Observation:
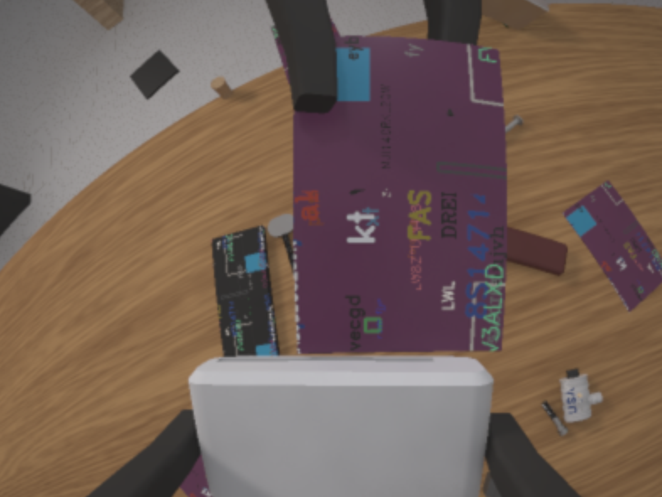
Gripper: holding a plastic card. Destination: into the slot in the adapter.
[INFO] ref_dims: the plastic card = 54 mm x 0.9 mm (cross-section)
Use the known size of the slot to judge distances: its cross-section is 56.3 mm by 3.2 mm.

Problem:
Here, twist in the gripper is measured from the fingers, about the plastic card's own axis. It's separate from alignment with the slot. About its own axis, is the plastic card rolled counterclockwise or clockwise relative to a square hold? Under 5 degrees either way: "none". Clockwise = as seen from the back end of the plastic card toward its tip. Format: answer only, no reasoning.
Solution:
Clockwise
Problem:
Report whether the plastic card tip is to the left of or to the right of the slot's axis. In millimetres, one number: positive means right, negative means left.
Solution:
21
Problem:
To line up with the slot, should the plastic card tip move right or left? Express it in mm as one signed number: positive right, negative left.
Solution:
-21
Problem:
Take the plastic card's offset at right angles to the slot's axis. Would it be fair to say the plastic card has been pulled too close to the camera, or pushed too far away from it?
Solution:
pushed
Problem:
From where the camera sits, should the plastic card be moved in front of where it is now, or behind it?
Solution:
in front
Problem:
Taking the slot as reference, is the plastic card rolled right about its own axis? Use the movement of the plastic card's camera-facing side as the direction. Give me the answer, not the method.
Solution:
Yes
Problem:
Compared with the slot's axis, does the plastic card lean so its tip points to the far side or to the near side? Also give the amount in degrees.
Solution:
0 degrees
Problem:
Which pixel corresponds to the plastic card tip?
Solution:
(402, 351)
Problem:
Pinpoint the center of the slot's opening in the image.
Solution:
(321, 359)
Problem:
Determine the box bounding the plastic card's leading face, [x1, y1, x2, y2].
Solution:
[303, 350, 496, 354]
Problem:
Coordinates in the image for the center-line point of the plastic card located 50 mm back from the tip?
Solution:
(403, 156)
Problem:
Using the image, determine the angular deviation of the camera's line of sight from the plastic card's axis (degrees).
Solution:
76 degrees
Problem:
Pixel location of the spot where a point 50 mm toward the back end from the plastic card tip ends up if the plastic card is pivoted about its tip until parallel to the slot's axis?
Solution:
(403, 156)
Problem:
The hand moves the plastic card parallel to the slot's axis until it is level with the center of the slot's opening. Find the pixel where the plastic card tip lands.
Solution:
(402, 355)
